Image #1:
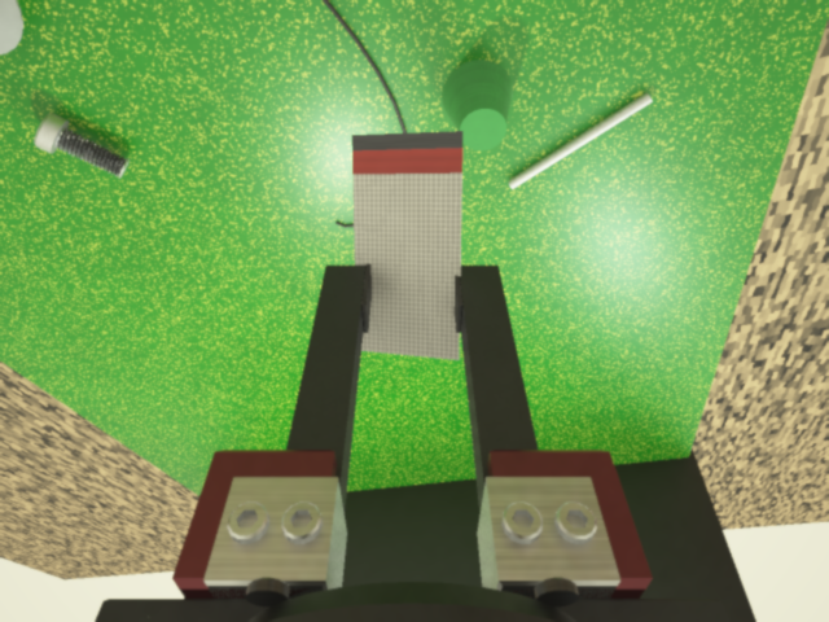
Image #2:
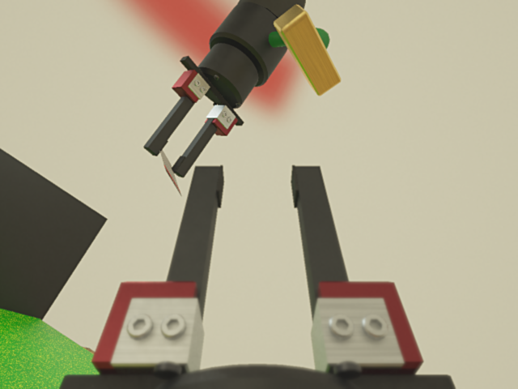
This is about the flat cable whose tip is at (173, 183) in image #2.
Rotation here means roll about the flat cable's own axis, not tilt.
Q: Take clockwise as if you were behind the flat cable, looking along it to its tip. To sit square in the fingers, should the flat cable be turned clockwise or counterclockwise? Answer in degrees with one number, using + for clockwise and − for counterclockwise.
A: 18

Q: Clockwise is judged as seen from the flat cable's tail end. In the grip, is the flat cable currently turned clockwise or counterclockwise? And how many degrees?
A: 18 degrees counterclockwise

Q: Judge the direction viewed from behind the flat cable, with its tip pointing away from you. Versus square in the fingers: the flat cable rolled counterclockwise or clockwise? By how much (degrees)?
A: 18 degrees counterclockwise
